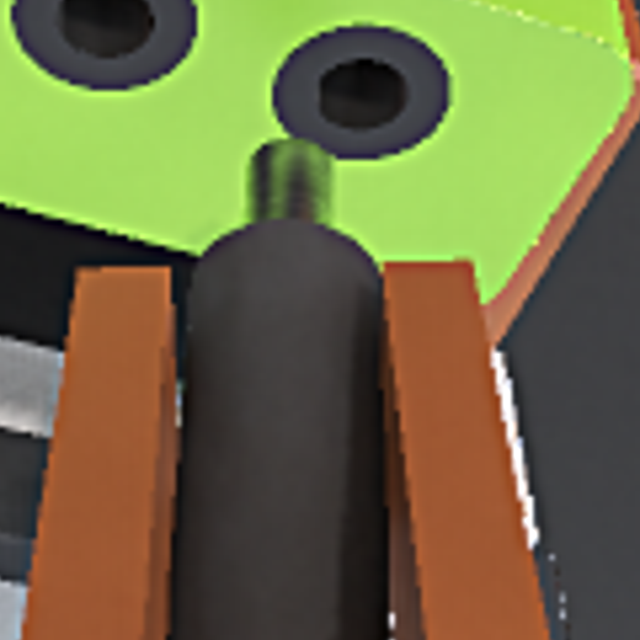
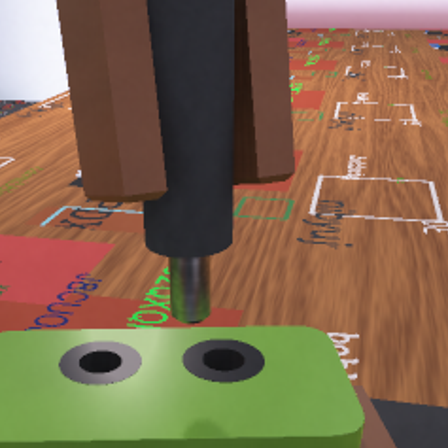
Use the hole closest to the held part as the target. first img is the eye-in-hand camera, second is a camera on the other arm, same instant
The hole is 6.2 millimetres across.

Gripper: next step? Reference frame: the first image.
Move the held part 5 mm right and 1 mm to the far side. Then slide it straight in.
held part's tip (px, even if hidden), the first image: [290, 162]
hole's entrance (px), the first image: [361, 94]
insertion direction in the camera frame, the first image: [-0.01, -0.70, 0.72]
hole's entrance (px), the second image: [223, 359]
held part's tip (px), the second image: [191, 317]
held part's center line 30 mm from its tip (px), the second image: [184, 81]
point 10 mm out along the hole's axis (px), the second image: [226, 296]
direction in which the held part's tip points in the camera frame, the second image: [0.05, 0.84, 0.54]
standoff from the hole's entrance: 7 mm
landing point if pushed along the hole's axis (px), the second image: [190, 363]
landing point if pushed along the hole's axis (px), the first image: [288, 84]
